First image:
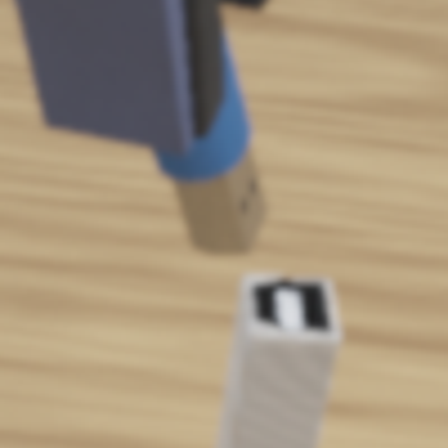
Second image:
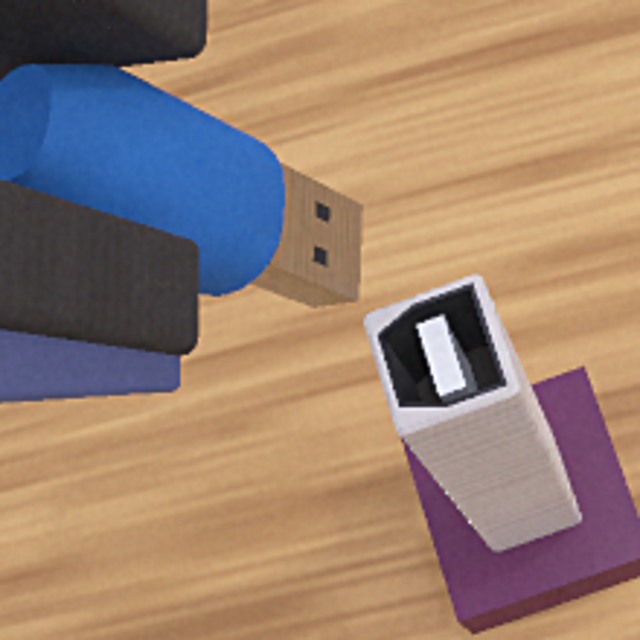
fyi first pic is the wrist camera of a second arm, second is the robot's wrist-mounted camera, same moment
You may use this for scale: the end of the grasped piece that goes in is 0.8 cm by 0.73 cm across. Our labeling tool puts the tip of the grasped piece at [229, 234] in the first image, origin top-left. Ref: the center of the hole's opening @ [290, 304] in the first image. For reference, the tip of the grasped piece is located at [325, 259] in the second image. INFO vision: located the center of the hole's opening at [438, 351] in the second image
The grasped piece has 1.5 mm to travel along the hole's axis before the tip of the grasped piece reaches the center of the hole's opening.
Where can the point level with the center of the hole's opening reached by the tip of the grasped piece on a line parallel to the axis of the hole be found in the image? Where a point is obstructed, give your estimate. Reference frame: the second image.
[330, 267]

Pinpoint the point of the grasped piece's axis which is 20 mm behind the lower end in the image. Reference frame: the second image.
[161, 187]

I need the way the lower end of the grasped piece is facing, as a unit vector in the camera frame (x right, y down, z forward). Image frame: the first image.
[0.24, 0.76, 0.61]

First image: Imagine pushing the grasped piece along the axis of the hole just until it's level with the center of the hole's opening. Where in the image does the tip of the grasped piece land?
[228, 245]

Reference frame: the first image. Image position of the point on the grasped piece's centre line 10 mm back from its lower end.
[209, 165]

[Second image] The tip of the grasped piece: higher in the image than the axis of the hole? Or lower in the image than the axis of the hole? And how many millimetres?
7.9 mm higher

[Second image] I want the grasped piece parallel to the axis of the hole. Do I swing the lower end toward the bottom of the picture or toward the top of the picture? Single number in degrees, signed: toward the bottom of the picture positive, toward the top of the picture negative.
6

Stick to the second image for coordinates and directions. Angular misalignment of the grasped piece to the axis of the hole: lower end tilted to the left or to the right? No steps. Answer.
Right

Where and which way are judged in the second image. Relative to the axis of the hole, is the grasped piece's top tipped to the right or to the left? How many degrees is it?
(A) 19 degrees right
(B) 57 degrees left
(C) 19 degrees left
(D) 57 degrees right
C

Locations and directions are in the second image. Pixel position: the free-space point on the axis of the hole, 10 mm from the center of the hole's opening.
[410, 303]

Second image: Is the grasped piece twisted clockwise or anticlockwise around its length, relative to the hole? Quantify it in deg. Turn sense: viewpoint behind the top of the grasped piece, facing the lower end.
21 degrees clockwise

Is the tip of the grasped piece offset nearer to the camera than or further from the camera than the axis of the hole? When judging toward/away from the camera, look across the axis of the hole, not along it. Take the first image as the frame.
Further

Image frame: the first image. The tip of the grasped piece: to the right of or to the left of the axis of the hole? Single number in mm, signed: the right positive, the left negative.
-8.1

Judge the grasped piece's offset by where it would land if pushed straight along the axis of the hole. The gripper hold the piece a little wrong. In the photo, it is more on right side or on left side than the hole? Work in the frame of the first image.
Left side
